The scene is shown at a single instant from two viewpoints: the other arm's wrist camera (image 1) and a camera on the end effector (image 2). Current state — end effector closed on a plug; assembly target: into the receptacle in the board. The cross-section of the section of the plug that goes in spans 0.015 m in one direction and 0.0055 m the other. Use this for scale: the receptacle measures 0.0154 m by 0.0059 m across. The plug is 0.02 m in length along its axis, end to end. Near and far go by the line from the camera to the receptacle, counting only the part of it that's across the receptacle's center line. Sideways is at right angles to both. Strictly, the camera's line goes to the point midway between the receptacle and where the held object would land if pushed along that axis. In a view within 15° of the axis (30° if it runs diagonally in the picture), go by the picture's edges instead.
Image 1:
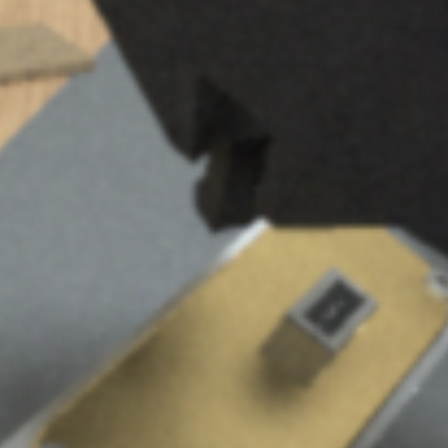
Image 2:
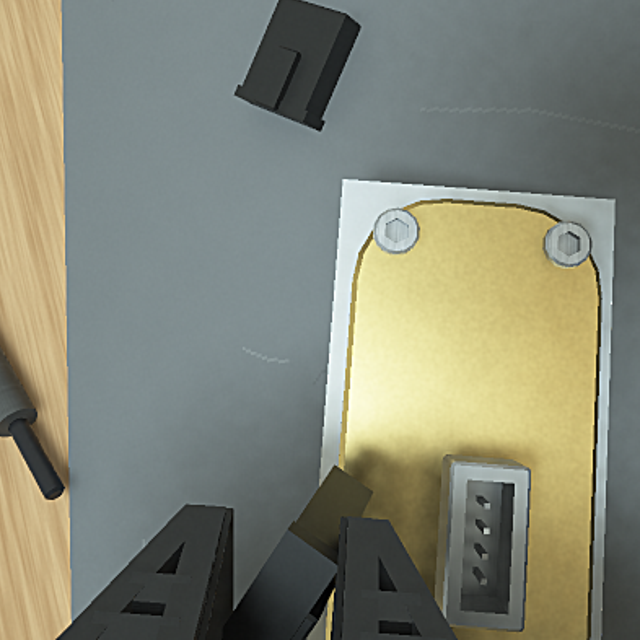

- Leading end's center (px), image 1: (245, 212)
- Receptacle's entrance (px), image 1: (334, 307)
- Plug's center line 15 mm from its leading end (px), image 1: (262, 141)
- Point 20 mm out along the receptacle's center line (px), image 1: (403, 217)
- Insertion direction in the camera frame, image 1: [-0.45, 0.62, 0.64]
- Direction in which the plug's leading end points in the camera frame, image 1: [-0.15, 0.60, 0.79]
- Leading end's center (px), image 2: (321, 526)
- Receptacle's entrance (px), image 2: (487, 546)
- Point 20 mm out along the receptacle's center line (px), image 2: (522, 588)
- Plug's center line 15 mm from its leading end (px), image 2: (284, 588)
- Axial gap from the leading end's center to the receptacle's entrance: 2.7 mm
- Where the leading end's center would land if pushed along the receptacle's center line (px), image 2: (322, 522)
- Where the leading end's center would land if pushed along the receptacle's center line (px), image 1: (236, 224)
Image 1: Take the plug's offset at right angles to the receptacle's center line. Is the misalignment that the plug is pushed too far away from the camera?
Yes
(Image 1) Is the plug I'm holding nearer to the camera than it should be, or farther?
It's farther than it should be.
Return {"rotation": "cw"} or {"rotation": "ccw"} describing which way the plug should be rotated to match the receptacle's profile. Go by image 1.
{"rotation": "ccw"}
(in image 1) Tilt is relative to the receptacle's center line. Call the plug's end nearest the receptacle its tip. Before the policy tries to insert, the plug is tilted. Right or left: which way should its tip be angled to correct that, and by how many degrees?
Left, 14 degrees
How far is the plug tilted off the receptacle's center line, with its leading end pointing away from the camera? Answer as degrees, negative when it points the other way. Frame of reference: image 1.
14
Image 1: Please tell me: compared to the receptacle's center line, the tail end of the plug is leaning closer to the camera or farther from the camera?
Closer
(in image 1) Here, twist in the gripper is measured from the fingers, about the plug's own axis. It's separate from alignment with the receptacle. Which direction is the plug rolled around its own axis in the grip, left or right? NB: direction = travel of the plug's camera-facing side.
Left
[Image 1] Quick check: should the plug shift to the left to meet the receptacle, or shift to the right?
It should shift to the right.
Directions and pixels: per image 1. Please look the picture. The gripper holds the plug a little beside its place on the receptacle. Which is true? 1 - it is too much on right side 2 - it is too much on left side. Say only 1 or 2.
2
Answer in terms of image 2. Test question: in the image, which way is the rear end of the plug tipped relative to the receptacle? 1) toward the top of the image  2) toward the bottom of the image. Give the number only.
2
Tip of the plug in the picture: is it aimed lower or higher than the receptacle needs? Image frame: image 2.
higher
